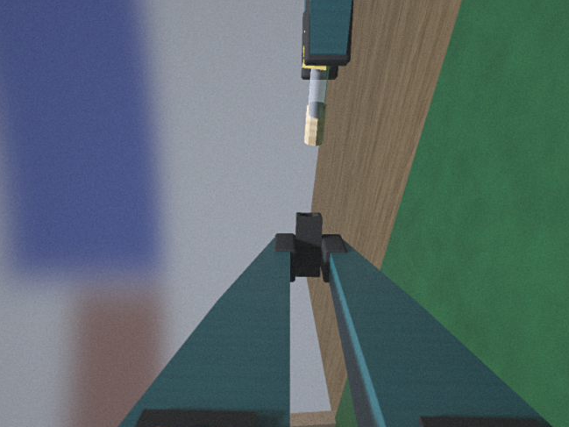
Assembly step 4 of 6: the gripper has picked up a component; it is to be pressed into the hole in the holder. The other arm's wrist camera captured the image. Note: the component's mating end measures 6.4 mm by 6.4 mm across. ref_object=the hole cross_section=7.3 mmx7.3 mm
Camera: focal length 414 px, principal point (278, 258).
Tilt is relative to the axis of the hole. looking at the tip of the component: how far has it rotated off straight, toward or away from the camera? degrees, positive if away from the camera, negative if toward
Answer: +21.6°
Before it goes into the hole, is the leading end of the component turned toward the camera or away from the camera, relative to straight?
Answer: away
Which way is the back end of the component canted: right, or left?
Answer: It's canted right.
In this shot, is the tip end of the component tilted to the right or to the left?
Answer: It's tilted to the left.
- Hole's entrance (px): (308, 214)
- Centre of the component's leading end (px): (313, 142)
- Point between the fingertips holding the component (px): (322, 71)
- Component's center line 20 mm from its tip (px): (318, 85)
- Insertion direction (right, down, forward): [-0.01, 0.96, 0.29]
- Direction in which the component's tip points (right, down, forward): [-0.03, 0.78, 0.62]
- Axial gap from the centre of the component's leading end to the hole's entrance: 26.8 mm
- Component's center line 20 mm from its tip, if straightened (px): (315, 83)
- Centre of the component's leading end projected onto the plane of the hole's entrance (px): (311, 215)
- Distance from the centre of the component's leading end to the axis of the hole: 1.3 mm
